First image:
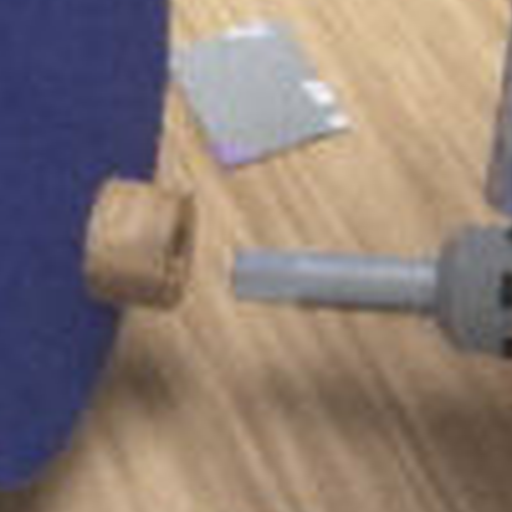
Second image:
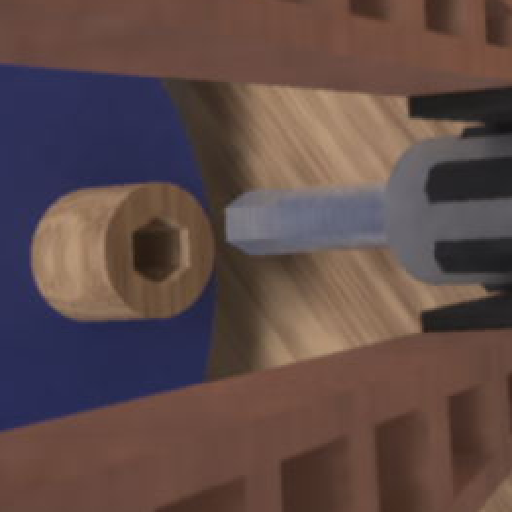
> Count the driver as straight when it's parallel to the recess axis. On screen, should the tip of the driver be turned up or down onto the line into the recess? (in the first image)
up
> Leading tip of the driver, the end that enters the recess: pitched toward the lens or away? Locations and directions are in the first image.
Away
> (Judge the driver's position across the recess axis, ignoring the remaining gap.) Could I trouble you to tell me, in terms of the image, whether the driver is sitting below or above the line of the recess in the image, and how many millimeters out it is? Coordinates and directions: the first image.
Below, 2.0 mm
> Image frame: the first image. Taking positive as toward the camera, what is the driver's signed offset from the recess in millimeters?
-7.2 mm
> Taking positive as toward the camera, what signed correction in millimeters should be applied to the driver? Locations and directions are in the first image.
+7.2 mm
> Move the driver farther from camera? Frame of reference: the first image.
No
